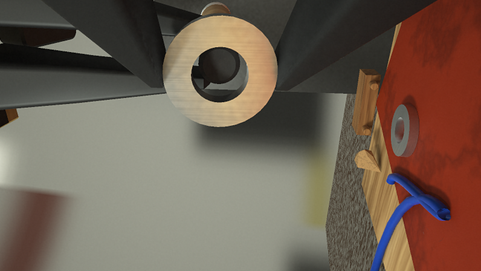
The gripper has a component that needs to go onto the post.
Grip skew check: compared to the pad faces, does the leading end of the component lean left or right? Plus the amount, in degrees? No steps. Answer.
0 degrees

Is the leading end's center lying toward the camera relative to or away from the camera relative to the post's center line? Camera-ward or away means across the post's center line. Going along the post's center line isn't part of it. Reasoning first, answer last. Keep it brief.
Leading end at [219, 70], post at [219, 65]
Gap along the axis ≈ 0.2 mm
Pushed straight on, it lands at [219, 70]
Its miss has a component of 4.7 px away from the camera
Scale that way ≈ 2.76 px/mm
Offset = 4.7 / 2.76 = 1.7 mm
So: away

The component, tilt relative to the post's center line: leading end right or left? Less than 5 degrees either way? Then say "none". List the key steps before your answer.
Leading end at [219, 70]
10 mm back along its center line: [220, 79]
If it were straight, that would be at [220, 79]
The difference has a component of 0.0 px right
At about 3.07 px/mm, that's 0.0 / 3.07 = 0.0 mm
Its rear end leans asin(0.0 / 10) = 0° that way
So: none
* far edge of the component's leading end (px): [223, 119]
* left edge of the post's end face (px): [202, 66]
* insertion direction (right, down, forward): [0.02, -0.46, 0.89]
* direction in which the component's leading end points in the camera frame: [0.02, -0.46, 0.89]
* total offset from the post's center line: 1.7 mm
